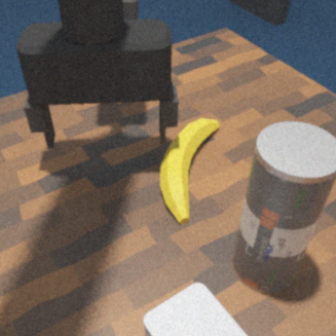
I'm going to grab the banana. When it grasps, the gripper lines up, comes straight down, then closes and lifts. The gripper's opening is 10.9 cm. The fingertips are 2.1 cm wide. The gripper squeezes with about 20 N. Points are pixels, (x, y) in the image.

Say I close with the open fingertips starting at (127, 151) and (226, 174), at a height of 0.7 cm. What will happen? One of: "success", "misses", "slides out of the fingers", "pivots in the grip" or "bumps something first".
success
